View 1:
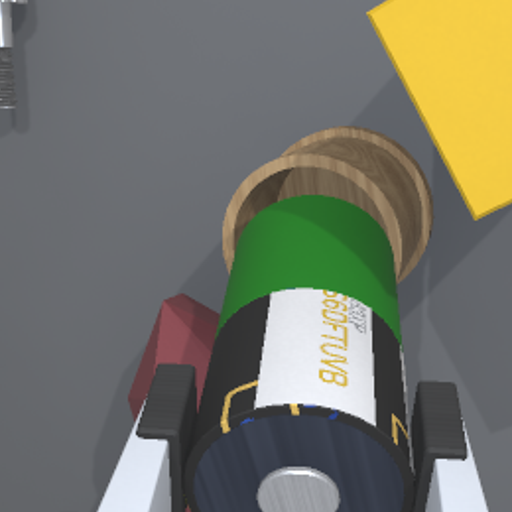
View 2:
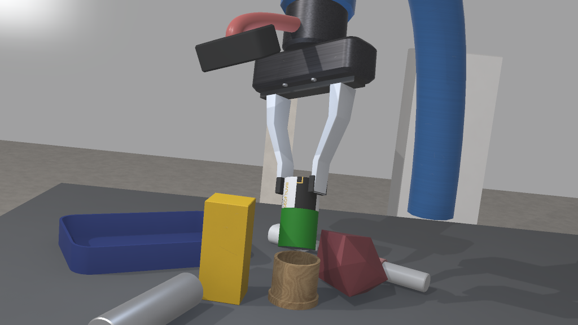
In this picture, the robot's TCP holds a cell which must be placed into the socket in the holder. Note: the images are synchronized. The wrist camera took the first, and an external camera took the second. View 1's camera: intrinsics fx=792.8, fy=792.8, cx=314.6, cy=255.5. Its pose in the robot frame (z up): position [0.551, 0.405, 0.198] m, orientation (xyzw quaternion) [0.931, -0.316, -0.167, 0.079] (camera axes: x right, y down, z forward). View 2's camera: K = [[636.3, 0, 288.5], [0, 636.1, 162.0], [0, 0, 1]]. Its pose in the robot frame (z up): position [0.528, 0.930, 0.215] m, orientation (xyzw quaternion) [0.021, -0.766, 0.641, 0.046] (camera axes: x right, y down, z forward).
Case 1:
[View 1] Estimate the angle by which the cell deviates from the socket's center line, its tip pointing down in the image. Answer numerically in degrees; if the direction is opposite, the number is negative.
-16
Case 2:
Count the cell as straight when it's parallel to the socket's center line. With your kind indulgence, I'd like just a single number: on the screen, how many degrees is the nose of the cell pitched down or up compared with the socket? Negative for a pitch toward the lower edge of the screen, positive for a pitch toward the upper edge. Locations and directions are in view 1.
+16°
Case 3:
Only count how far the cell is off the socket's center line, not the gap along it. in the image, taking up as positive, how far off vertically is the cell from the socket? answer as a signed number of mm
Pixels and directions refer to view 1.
-2 mm
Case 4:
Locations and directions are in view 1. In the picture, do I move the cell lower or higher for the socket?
Move it higher in the picture.
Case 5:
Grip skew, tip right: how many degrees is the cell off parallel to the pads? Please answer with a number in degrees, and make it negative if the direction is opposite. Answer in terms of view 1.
0
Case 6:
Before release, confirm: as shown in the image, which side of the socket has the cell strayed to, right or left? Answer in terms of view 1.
Right
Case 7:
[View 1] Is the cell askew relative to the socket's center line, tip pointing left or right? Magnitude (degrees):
12 degrees left
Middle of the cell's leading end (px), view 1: (314, 265)
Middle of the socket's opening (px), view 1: (309, 247)
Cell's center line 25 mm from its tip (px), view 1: (309, 338)
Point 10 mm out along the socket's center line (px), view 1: (296, 258)
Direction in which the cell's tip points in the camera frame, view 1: [0.04, -0.52, 0.85]
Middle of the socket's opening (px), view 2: (297, 258)
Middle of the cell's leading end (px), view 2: (296, 248)
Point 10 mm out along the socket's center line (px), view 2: (298, 247)
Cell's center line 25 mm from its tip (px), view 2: (299, 219)
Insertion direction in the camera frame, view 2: [-0.10, 0.98, 0.17]
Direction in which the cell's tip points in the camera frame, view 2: [-0.09, 0.98, -0.19]
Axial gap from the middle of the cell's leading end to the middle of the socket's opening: 8 mm
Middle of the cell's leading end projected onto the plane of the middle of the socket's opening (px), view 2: (295, 256)
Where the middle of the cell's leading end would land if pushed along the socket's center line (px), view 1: (323, 255)
